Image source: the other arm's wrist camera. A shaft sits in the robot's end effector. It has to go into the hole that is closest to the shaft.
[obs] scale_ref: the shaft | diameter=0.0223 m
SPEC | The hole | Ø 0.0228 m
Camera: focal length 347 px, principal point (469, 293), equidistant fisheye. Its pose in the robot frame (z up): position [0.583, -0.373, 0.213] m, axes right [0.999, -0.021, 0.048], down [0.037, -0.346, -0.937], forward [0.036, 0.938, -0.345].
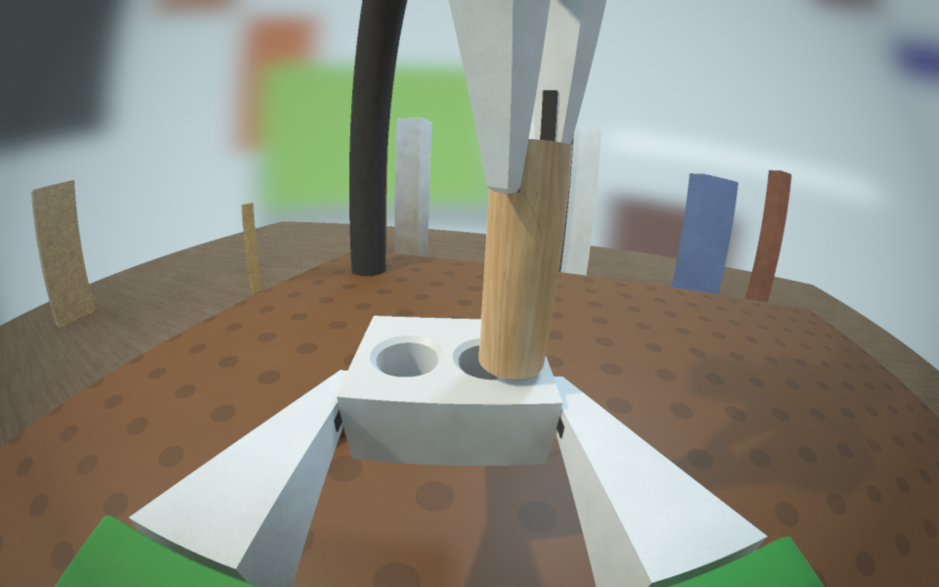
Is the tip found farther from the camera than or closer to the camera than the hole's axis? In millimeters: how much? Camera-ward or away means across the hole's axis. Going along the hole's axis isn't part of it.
Closer, 4.8 mm
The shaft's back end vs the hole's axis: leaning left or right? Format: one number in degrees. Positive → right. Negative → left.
0.1
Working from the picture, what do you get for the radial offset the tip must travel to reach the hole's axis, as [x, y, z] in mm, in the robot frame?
[-6.6, 5.9, 0.3]
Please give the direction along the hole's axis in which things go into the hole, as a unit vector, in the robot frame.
[0.01, 0.06, -1.00]
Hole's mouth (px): (490, 357)
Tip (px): (511, 359)
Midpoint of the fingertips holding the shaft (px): (528, 189)
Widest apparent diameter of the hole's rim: 64 px
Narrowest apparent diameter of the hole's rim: 36 px
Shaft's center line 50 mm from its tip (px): (527, 209)
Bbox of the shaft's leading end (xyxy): [478, 342, 544, 379]
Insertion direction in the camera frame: [-0.04, 0.92, 0.40]
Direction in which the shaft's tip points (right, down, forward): [-0.04, 0.92, 0.40]
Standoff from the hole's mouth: 3.1 mm
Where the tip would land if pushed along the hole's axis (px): (510, 366)
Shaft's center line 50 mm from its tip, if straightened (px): (526, 209)
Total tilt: 0.3°
